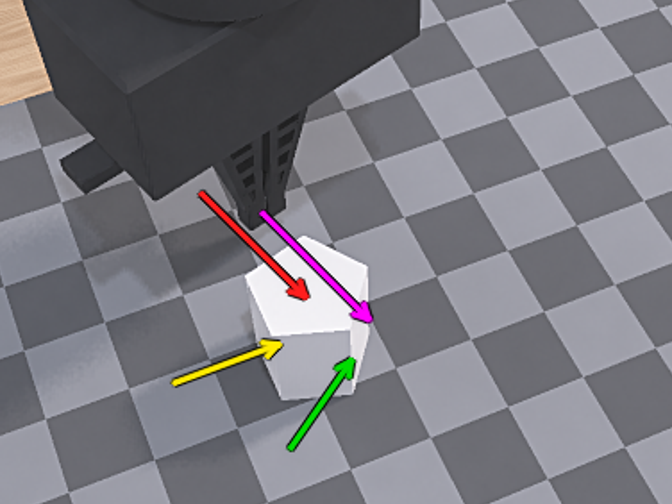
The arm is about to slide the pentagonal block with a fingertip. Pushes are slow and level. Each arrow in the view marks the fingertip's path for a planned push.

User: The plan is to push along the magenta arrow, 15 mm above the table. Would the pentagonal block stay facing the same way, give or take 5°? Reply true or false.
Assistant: false
